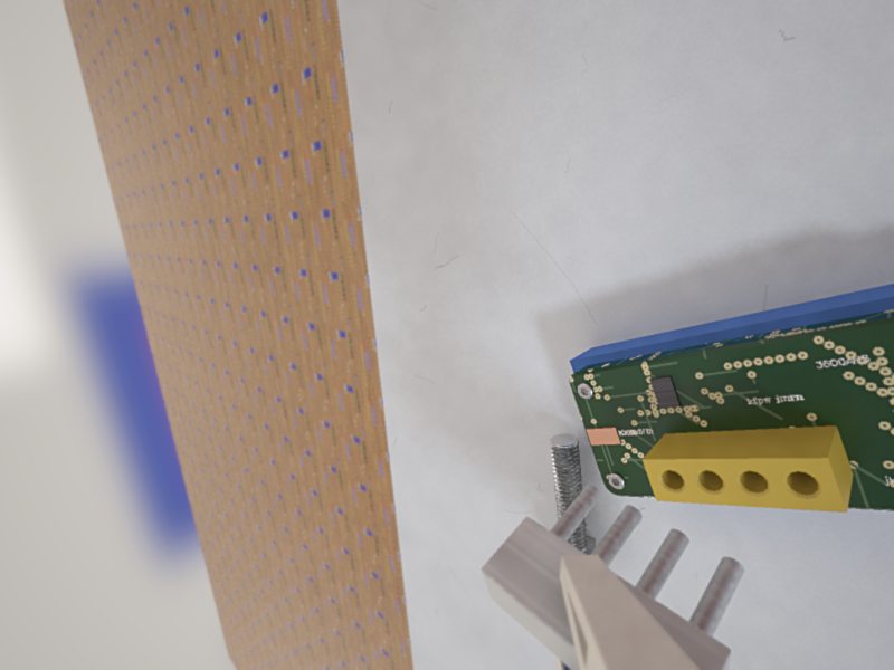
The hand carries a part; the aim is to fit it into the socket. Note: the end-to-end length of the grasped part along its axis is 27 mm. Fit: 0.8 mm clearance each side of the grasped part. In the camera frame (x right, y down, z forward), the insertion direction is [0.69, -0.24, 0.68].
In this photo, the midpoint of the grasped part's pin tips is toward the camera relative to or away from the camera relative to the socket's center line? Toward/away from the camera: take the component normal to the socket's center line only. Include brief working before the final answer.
Leading end at (655, 523), socket at (730, 482)
Gap along the axis ≈ 26.0 mm
Pushed straight in, it lands at (701, 458)
Its miss has a component of 5.5 px toward the camera
Scale that way ≈ 4.03 px/mm
Offset = 5.5 / 4.03 = 1.4 mm
Final answer: Toward
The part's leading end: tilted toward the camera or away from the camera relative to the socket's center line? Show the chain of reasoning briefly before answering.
If it were straight, the part would be seen about 40° from end-on
It's seen about 59° from end-on
Its tail end leans 59 - 40 = 19° away from the camera, so its leading end points toward the camera
Final answer: Toward
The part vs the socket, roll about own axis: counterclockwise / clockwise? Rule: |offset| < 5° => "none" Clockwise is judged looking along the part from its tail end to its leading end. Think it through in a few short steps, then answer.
Across its leading end, its midline runs from (587, 487) to (743, 570)
Matched to the socket, that would run from (595, 508) to (736, 544)
So it's rolled about 24° clockwise
Final answer: Clockwise
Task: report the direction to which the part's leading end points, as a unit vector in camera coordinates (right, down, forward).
[0.71, -0.50, 0.50]
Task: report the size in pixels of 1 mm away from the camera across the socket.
4.1
